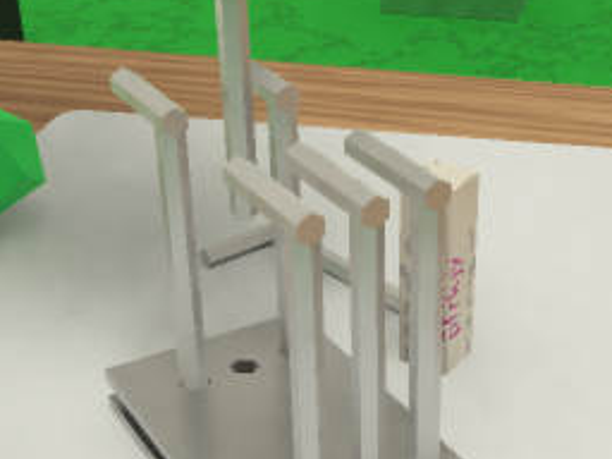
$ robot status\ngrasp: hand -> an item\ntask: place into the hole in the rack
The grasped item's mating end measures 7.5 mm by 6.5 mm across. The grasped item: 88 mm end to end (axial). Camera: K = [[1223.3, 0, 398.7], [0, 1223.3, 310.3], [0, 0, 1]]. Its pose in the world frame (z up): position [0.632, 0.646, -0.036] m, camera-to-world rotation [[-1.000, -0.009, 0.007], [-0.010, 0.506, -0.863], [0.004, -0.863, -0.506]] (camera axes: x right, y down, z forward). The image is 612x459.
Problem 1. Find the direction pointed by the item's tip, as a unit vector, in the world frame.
[0.00, 0.00, -1.00]

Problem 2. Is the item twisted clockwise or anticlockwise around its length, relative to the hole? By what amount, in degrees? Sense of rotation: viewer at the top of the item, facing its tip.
Can't tell exactly from this view: probably between 22 deg clockwise and 16 deg anticlockwise. A closer look or another angle would help.

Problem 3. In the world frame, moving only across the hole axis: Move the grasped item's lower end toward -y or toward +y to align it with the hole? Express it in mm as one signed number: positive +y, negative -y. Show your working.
Move to the right ≈ -2.8 mm, along [-0.99, -0.15, 0.00]
Move away from the viewer ≈ -2.9 mm, along [0.15, -0.99, 0.00]
y: -2.8 × -0.15 + -2.9 × -0.99 = 3.3 mm
Answer: +3.3

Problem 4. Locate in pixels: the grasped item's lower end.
[245, 213]

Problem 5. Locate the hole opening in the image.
[244, 365]

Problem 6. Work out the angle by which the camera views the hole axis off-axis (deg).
57 deg

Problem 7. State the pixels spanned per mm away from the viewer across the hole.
2.0

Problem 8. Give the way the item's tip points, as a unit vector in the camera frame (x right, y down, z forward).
[0.00, 0.86, 0.51]

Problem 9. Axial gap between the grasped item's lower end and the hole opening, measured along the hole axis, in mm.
44.4 mm

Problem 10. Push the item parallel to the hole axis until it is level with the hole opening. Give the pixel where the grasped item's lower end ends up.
[254, 359]

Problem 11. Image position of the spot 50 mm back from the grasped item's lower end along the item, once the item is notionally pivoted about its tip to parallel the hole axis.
[232, 22]
